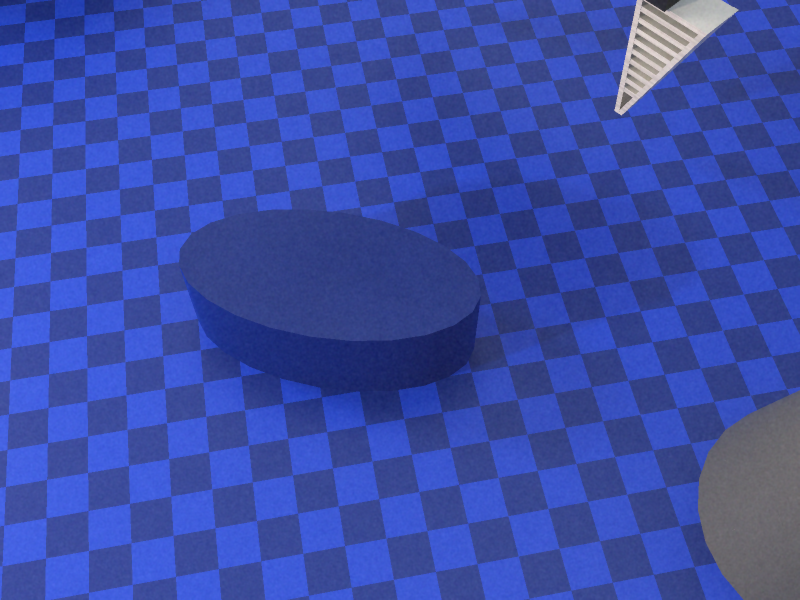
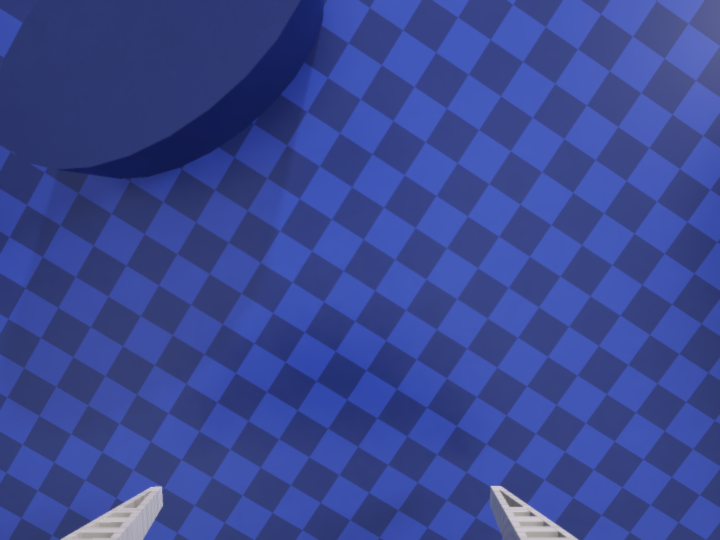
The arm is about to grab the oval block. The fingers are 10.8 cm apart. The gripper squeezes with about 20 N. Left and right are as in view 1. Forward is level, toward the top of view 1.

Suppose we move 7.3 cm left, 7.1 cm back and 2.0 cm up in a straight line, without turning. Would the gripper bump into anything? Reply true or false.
false
